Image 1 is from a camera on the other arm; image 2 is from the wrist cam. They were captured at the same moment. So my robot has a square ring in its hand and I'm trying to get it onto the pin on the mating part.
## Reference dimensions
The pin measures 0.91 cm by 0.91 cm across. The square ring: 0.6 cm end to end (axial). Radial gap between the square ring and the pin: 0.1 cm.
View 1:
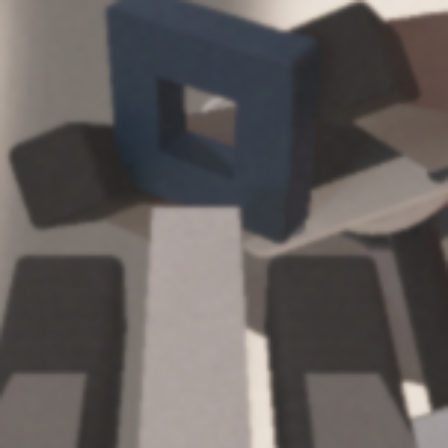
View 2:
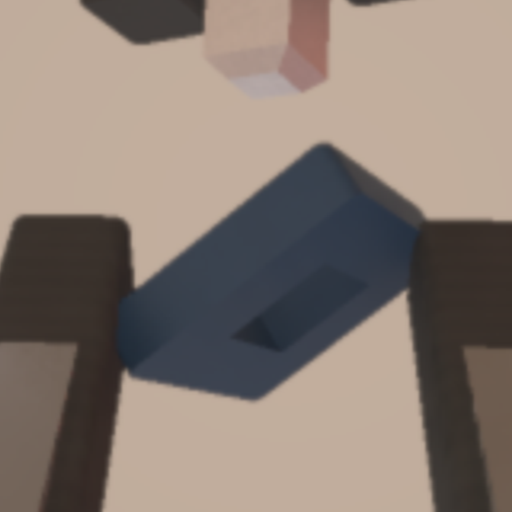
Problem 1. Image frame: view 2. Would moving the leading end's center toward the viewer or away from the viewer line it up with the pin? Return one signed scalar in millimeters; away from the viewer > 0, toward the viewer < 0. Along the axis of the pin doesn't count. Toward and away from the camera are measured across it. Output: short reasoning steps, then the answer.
View 2: leading end at (270, 260), pin at (264, 86)
View 1: leading end at (195, 128), pin at (195, 232)
Let g be the gap along the axis, d the offset away from view 2's camera, and s the offset to the right in view 2
s ≈ 1.5 mm
In view 2 it looks 16.5 mm out along the axis: 0.92 g + 0.39 d = 16.5
In view 1 it looks 12.5 mm out along the axis: 0.59 g + 0.72 d + 0.37 s = 12.5
Solving: g = 16.7 mm, d = 2.9 mm
=> -2.9
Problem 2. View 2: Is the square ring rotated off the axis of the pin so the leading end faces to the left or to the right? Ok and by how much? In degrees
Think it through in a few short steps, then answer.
Leading end at (270, 260)
10 mm back along its center line: (323, 344)
If it were straight, that would be at (265, 363)
The difference has a component of 56.1 px to the right
At about 10.78 px/mm, that's 56.1 / 10.78 = 5.2 mm
Its tail end leans asin(5.2 / 10) = 31° that way, so its leading end points to the left
=> 31° left
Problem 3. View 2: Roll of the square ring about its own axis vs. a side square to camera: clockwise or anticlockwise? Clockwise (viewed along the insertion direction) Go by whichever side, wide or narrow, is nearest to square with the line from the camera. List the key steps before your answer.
Across its leading end, its midline runs from (169, 340) to (377, 176)
Square to the camera, that would run from (154, 332) to (386, 188)
So it's rolled about 15° anticlockwise
=> anticlockwise
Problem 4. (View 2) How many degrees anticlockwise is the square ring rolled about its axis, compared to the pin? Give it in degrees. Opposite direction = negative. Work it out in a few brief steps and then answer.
Across its leading end, its midline runs from (169, 340) to (377, 176)
Matched to the pin, that would run from (169, 339) to (377, 176)
So it's rolled about 0°
=> 0
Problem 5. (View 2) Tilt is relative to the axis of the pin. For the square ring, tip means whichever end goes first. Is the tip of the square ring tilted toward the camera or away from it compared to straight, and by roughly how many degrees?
Away from the camera, 14°
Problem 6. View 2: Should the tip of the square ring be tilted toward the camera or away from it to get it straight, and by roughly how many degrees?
Toward the camera, 14°
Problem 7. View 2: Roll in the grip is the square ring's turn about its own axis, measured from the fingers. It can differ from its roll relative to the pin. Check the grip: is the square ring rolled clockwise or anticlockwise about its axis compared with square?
anticlockwise
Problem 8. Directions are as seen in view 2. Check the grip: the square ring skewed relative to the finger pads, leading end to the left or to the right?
left
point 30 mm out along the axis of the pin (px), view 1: (195, 98)
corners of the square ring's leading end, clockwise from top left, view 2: (93, 320), (322, 135), (421, 208), (230, 356)
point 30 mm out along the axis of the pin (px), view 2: (247, 393)
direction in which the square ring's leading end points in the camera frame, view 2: [-0.49, -0.76, 0.42]
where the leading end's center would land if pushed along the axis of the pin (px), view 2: (279, 98)
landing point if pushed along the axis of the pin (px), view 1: (195, 207)
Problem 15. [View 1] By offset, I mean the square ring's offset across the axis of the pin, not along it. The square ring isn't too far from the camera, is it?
No, it isn't.
